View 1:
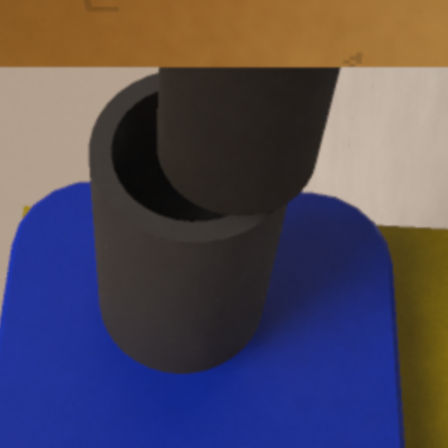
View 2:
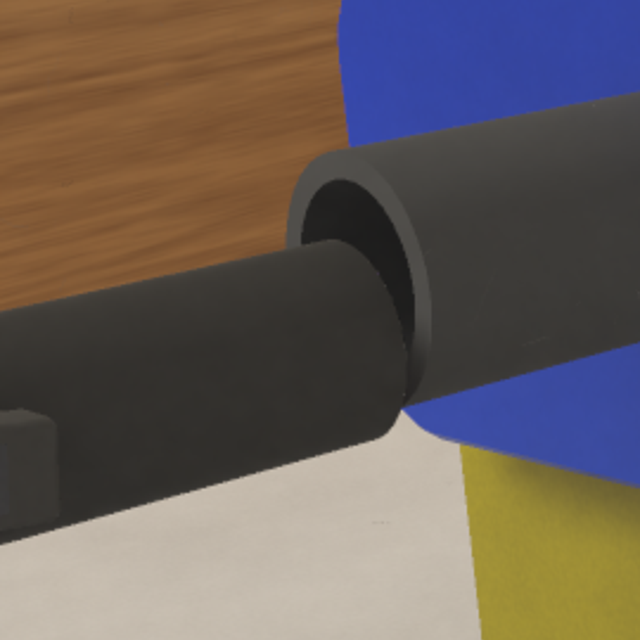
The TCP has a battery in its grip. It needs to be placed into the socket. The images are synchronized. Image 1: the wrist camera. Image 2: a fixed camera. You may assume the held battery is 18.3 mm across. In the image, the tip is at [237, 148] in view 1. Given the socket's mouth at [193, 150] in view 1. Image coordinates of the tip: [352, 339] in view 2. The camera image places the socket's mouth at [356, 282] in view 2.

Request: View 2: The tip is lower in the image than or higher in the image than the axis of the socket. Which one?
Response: lower
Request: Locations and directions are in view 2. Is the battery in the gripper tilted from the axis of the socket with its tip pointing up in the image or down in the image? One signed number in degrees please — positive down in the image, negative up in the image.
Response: 0
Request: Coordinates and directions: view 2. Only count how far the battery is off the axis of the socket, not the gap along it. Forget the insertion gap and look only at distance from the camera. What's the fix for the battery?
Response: Move it toward the camera.
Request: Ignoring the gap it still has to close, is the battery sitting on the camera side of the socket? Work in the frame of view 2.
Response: No
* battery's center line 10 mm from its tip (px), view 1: [244, 96]
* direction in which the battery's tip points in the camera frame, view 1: [-0.11, 0.55, 0.83]
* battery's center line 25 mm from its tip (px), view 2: [94, 404]
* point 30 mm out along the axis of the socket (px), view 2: [41, 356]
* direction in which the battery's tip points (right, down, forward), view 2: [0.75, -0.17, 0.64]
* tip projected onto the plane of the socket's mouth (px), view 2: [362, 337]
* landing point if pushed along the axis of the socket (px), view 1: [237, 153]
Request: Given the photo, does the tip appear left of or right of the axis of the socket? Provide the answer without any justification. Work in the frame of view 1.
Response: right
